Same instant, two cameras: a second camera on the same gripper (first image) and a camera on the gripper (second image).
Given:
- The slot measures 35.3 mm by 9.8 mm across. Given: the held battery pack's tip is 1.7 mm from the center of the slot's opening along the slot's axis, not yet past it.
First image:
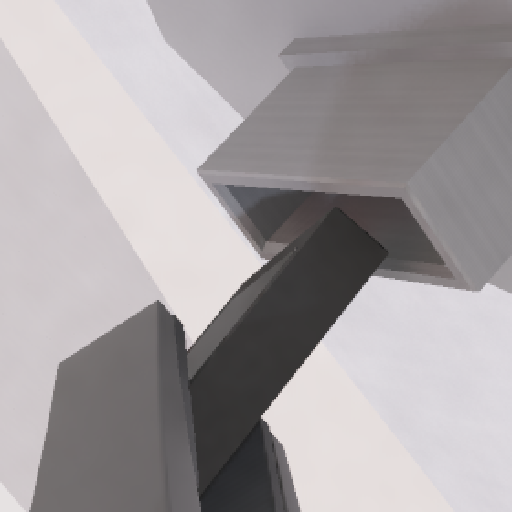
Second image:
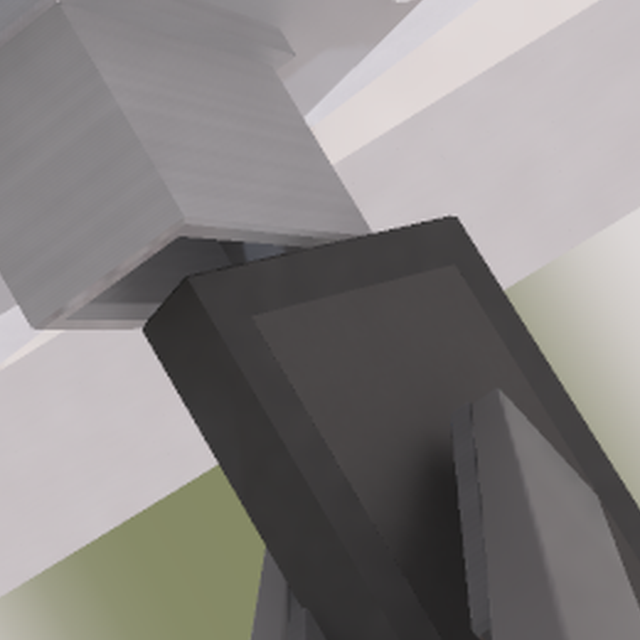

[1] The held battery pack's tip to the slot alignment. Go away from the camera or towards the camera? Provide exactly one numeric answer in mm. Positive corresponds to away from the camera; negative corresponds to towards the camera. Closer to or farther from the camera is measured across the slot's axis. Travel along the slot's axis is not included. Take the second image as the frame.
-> -3.3
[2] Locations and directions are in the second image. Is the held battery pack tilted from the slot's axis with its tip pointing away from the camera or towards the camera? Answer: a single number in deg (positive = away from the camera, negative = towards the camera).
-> 4
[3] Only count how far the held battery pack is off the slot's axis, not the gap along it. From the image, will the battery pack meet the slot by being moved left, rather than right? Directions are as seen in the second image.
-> Yes
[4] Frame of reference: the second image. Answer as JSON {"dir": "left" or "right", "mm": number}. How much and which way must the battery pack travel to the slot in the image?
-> {"dir": "left", "mm": 6.8}
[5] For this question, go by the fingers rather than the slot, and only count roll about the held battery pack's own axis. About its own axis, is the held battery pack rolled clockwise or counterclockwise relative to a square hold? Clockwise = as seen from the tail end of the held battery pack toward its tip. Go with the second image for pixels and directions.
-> counterclockwise
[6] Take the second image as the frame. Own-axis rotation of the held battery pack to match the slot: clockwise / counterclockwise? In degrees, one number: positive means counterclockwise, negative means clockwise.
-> -25
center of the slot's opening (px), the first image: (324,227)
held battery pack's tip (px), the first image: (311,266)
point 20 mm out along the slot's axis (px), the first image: (212,350)
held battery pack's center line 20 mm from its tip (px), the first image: (212,390)
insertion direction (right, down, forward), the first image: [0.66, -0.71, 0.26]
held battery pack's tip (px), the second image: (305,266)
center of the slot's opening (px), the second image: (222,282)
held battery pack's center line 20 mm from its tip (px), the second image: (421,460)
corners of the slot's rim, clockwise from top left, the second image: (79,313), (175,243), (342,256), (261,313)
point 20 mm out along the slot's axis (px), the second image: (340,482)
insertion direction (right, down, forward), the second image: [-0.51, -0.85, 0.13]
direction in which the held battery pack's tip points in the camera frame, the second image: [-0.50, -0.84, 0.21]
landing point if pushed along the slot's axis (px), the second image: (295,250)
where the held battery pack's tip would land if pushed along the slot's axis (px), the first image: (320,256)
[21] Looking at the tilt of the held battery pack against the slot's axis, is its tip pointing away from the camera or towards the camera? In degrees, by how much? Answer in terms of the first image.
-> away, 3 degrees
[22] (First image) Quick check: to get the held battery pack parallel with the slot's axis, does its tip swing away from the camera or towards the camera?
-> towards
